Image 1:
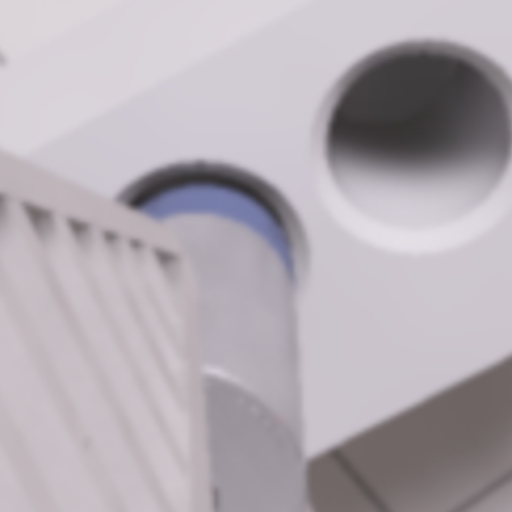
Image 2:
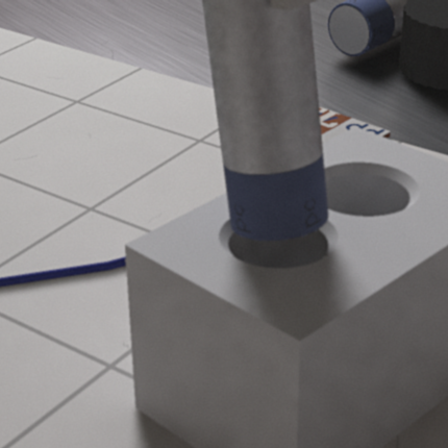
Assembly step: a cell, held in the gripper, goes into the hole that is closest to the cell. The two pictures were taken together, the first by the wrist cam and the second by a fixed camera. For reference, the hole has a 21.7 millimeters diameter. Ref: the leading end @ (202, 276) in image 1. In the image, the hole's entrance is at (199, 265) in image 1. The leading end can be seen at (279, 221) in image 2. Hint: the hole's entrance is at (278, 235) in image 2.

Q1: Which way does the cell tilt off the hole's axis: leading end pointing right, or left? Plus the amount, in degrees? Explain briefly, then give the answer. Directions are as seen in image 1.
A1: Leading end at (202, 276)
10 mm back along its center line: (199, 299)
If it were straight, that would be at (205, 313)
The difference has a component of 5.0 px left
At about 9.28 px/mm, that's 5.0 / 9.28 = 0.5 mm
Its rear end leans asin(0.5 / 10) = 3° that way, so its leading end points right
=> 3° right

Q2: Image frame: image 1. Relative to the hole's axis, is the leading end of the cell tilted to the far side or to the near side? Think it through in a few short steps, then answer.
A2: Leading end at (202, 276)
10 mm back along its center line: (199, 299)
If it were straight, that would be at (205, 313)
The difference has a component of 14.1 px to the near side
At about 8.5 px/mm, that's 14.1 / 8.5 = 1.7 mm
Its rear end leans asin(1.7 / 10) = 10° that way, so its leading end points to the far side
=> far side

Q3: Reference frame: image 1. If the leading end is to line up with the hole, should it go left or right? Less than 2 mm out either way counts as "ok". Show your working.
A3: Leading end at (202, 276), hole at (199, 265)
Gap along the axis ≈ 3.5 mm
Pushed straight in, it lands at (201, 265)
Its miss has a component of 2.0 px right
Scale that way ≈ 8.72 px/mm
Offset = 2.0 / 8.72 = 0.2 mm
=> ok
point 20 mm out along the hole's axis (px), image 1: (204, 339)
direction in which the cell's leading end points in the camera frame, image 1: [0.00, -0.16, 0.99]
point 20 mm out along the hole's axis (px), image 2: (279, 153)
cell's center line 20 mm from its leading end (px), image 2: (270, 133)
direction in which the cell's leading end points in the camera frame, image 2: [0.14, 0.91, 0.40]
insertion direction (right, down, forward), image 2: [0.03, 0.85, 0.53]
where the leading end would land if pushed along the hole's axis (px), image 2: (279, 235)

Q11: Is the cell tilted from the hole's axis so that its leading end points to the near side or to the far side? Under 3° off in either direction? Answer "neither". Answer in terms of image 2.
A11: near side

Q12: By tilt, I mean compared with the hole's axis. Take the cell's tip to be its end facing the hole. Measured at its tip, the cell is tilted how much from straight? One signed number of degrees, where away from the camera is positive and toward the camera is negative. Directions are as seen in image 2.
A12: -8°
